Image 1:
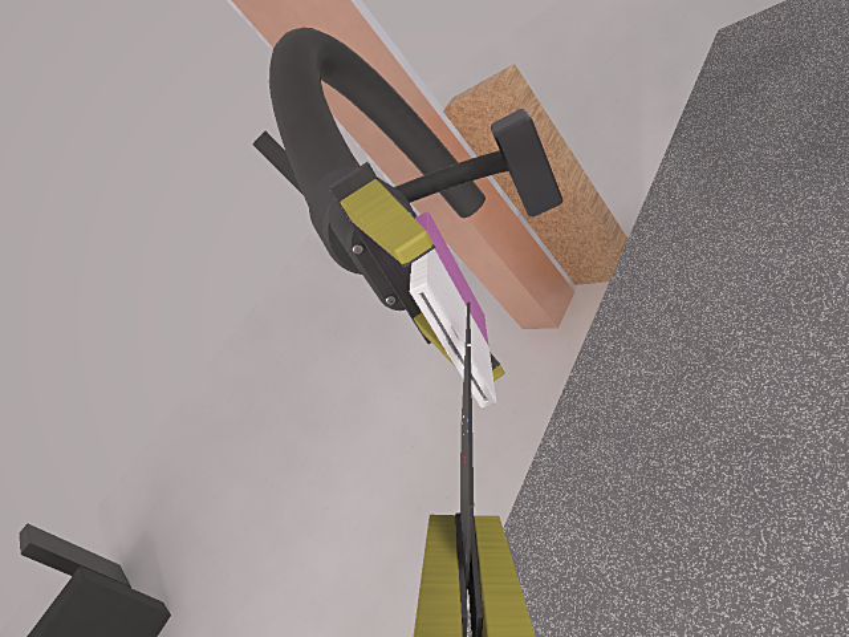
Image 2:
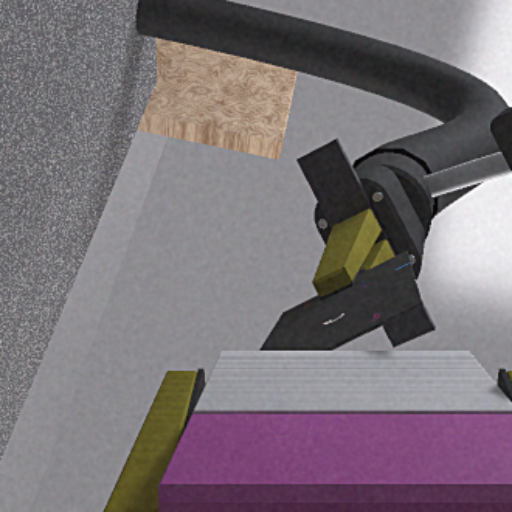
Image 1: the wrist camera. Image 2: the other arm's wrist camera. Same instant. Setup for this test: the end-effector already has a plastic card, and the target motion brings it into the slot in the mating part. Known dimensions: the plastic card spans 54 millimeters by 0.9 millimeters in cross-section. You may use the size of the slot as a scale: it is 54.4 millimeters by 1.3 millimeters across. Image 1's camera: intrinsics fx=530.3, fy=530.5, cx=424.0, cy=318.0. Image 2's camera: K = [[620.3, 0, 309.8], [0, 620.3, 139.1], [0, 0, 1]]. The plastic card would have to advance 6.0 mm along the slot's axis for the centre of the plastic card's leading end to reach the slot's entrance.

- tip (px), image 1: (465, 369)
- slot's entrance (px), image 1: (456, 351)
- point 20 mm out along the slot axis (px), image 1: (458, 388)
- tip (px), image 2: (325, 351)
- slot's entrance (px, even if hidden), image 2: (345, 364)
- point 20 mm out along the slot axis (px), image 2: (341, 339)
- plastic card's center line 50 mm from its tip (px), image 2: (338, 304)
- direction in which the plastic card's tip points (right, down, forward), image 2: [-0.11, -0.03, -0.99]
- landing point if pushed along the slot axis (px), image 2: (325, 359)
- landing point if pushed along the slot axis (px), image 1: (464, 359)

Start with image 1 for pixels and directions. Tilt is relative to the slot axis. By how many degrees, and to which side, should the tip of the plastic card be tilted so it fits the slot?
2° to the left

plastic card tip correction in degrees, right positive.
-2

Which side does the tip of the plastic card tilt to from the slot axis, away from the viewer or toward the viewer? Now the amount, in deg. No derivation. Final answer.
away, 6°

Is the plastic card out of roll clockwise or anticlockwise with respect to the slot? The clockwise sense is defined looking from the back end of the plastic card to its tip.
clockwise

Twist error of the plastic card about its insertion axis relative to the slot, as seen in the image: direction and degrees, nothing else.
clockwise 27°

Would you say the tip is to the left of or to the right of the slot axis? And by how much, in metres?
right, 0.0028 m

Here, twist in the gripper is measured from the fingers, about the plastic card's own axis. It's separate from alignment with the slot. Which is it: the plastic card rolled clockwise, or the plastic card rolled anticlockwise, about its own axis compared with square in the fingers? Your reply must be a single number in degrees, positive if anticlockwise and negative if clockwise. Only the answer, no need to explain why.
0

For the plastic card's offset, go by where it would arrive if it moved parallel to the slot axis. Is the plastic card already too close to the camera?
No

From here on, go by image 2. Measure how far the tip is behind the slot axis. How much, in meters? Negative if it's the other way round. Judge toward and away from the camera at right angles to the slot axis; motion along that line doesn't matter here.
-0.0017

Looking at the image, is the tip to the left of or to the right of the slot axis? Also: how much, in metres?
left, 0.0045 m
